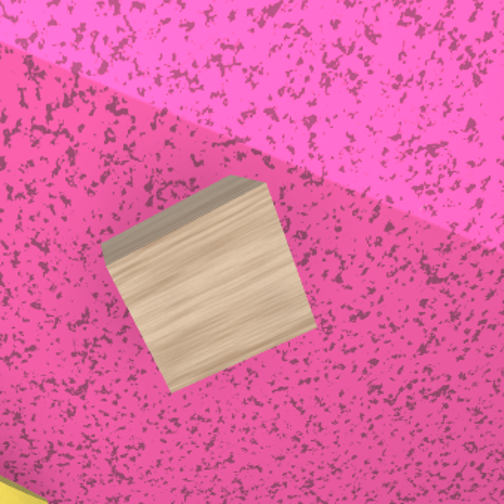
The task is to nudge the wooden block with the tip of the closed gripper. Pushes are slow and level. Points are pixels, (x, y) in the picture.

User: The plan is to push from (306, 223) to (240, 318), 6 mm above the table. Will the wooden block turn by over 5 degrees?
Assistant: Yes.
